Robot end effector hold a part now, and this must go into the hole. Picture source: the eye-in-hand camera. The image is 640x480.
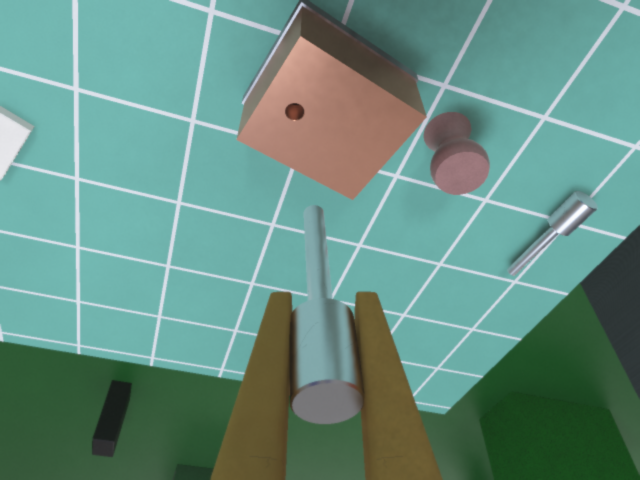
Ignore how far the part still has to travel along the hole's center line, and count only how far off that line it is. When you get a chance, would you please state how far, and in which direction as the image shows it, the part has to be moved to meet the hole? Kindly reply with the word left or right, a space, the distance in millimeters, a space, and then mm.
left 8.0 mm
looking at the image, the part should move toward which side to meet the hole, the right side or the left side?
the left side
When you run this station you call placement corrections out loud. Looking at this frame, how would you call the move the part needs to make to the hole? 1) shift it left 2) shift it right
1
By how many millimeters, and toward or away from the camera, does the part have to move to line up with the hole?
5.8 mm away from the camera.
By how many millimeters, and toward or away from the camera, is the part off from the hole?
5.8 mm toward the camera.
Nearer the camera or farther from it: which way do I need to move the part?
Farther from it.
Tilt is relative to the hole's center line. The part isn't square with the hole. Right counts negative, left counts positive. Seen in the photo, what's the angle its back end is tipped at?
-3°
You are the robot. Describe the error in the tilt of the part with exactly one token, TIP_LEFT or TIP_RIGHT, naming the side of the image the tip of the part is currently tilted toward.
TIP_LEFT
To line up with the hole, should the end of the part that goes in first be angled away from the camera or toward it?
toward
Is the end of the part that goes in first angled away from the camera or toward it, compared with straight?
away
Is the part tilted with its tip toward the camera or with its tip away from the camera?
It's tilted 5° with its tip away from the camera.
